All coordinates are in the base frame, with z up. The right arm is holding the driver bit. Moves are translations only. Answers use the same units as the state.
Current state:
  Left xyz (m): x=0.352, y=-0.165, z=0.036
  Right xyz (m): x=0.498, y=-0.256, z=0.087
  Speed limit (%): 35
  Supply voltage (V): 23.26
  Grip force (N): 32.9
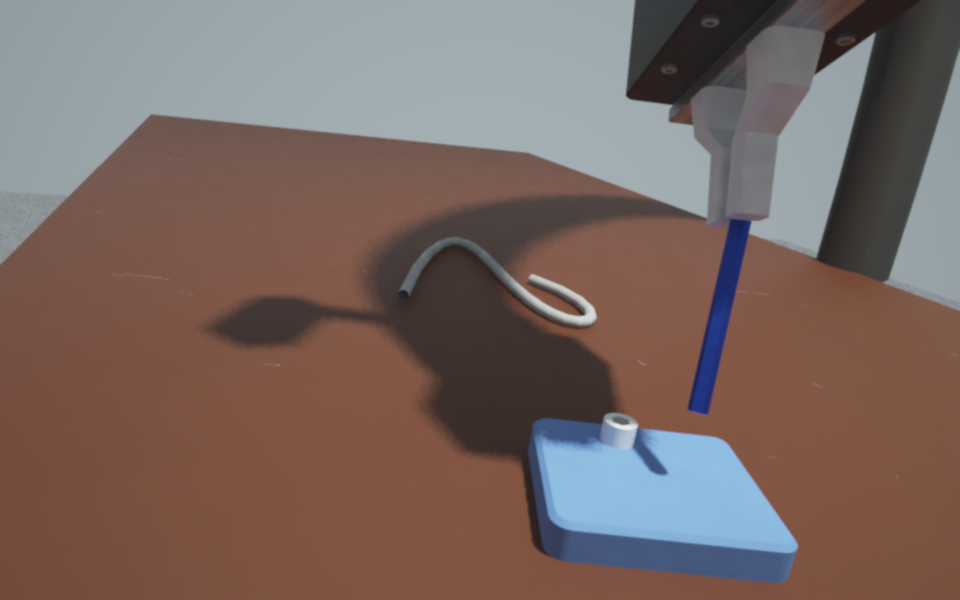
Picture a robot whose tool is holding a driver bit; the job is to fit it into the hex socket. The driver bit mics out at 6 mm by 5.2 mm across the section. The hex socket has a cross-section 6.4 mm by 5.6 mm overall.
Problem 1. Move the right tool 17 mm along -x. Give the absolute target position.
x=0.481, y=-0.256, z=0.087
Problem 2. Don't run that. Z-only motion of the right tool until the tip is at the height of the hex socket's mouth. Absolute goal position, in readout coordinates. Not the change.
x=0.498, y=-0.256, z=0.072
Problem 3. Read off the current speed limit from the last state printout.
35%
